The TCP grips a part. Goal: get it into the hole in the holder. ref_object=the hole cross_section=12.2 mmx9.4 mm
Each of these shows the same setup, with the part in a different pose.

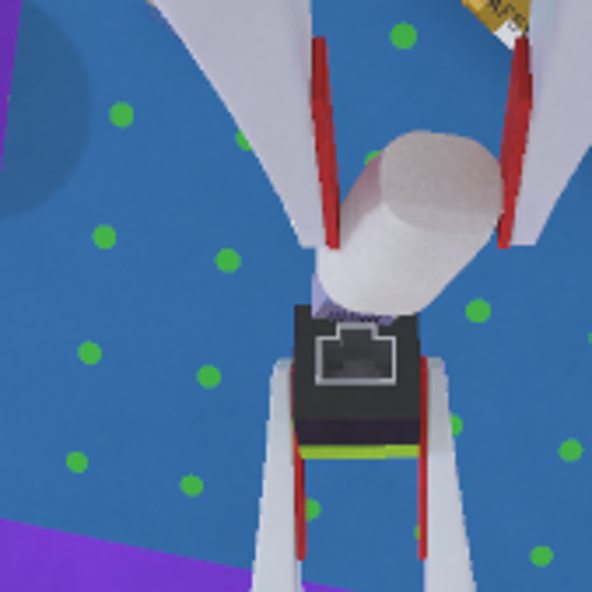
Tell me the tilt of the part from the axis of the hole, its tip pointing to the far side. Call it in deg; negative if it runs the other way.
4.6
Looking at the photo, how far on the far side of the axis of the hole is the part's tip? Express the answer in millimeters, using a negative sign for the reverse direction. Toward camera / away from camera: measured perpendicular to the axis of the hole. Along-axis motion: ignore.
-2.5
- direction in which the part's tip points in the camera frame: [-0.27, 0.20, 0.94]

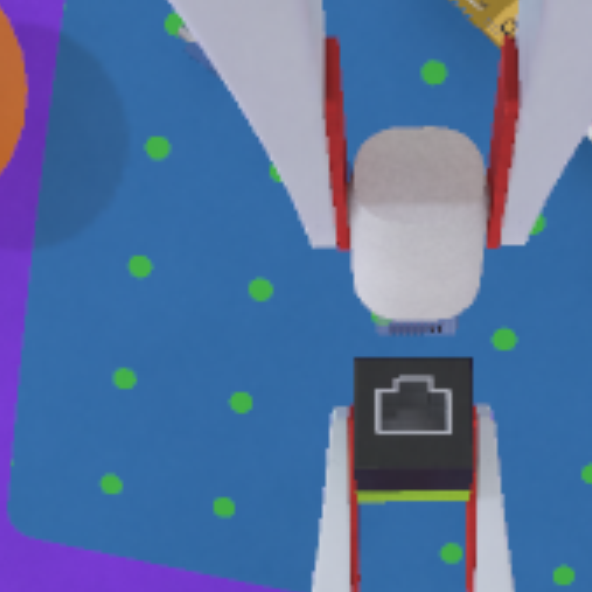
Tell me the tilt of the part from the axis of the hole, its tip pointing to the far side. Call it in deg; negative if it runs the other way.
0.0
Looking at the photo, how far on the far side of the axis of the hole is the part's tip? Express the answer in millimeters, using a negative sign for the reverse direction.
0.0
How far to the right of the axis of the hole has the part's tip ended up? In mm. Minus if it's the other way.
0.0
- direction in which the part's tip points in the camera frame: [0.01, 0.26, 0.97]

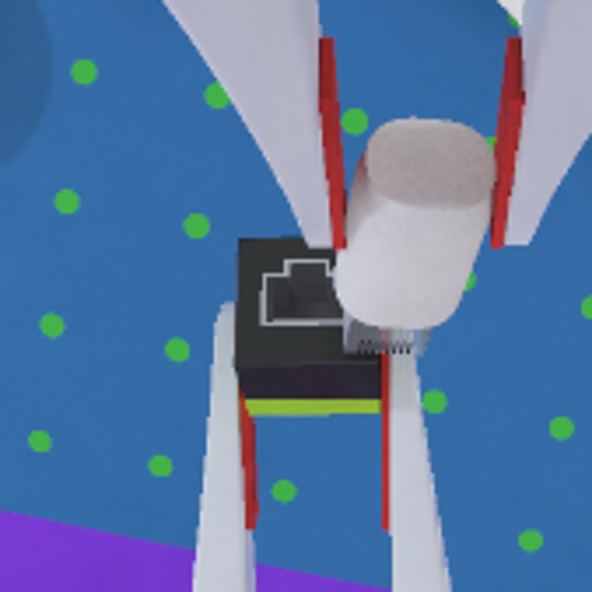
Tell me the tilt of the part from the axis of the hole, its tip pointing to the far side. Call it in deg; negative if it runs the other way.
-5.8
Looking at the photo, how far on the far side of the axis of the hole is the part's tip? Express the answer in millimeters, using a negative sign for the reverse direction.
-7.3
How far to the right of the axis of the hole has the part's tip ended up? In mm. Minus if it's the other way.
10.6
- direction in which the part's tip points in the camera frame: [-0.13, 0.36, 0.92]

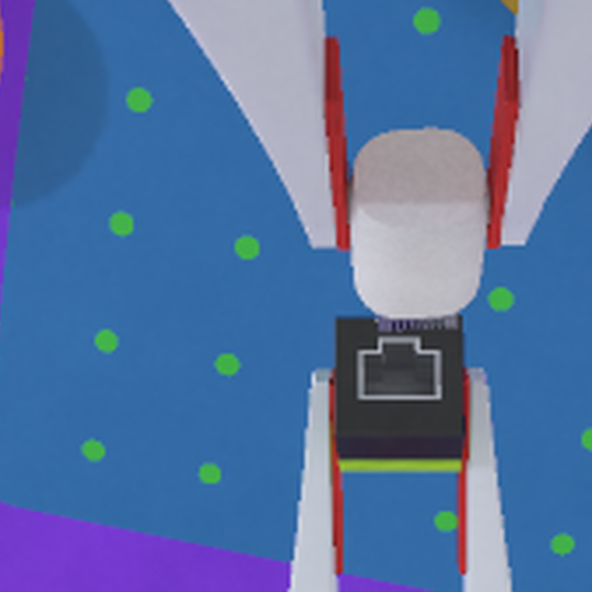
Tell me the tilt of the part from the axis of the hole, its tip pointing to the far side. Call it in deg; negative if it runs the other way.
0.0
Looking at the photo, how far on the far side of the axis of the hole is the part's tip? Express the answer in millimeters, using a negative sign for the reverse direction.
1.7
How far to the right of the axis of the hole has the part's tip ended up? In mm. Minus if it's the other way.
2.5
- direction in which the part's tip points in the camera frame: [0.01, 0.23, 0.97]

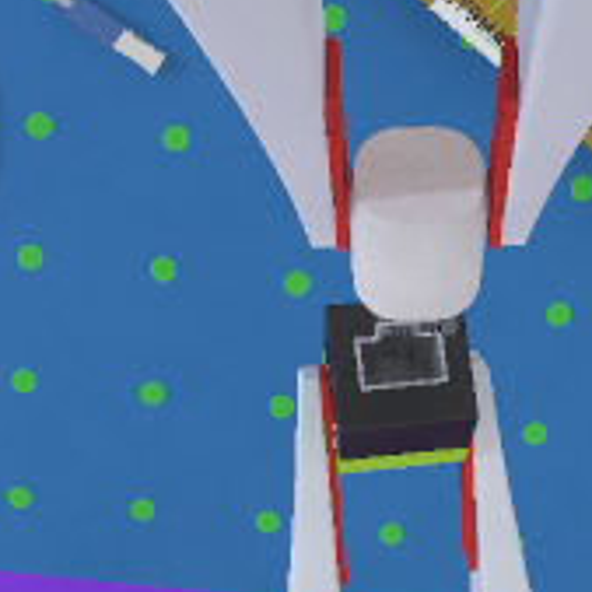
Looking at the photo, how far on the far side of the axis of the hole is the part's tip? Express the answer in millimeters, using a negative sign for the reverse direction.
3.9
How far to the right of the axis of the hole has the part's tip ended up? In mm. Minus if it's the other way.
1.0
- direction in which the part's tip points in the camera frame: [0.01, 0.26, 0.97]

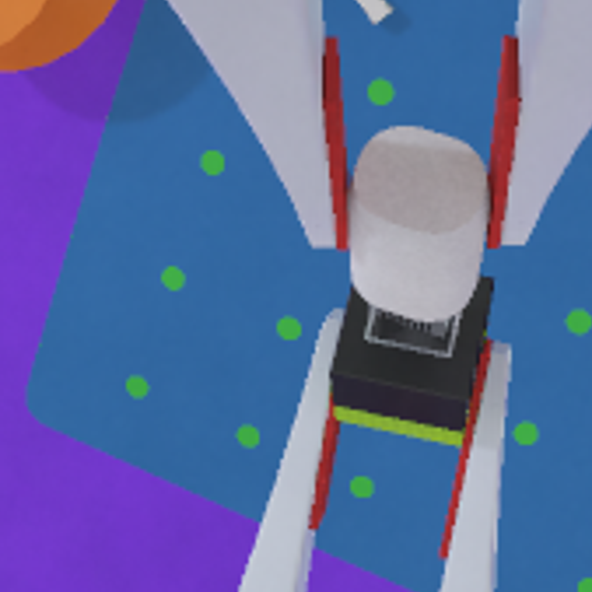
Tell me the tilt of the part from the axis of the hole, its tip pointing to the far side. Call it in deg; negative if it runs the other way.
2.3
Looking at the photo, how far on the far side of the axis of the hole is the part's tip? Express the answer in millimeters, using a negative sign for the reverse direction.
0.0
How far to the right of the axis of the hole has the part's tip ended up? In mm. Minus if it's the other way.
-0.1
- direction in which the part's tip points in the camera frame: [0.00, 0.22, 0.98]

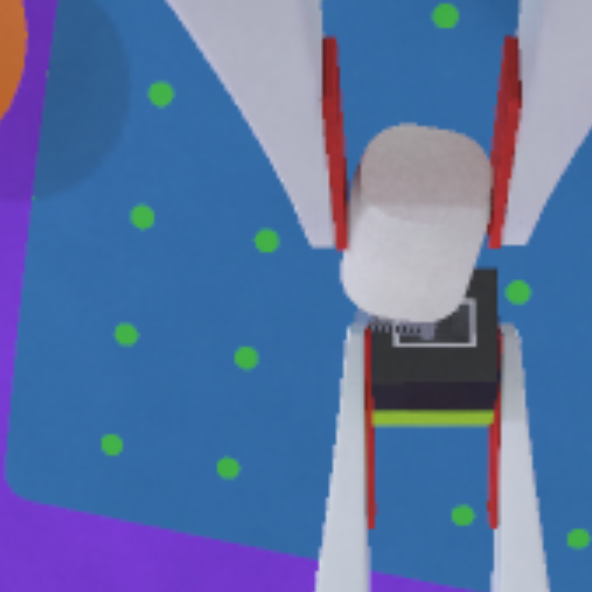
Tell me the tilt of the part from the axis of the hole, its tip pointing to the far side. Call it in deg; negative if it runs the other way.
-0.3
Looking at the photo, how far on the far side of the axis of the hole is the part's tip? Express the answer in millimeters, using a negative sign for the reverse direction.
-9.5
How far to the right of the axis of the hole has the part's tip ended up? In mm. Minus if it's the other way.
-6.1
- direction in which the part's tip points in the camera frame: [-0.07, 0.26, 0.96]

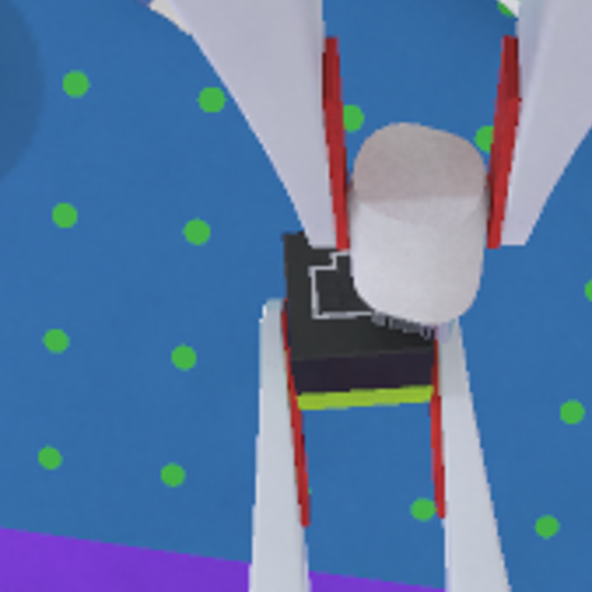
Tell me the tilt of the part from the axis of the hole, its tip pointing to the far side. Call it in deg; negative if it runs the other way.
0.0
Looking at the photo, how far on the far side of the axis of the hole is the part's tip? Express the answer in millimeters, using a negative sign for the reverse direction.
-4.2
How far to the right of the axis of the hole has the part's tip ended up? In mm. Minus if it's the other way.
8.6
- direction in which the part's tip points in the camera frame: [0.01, 0.26, 0.97]
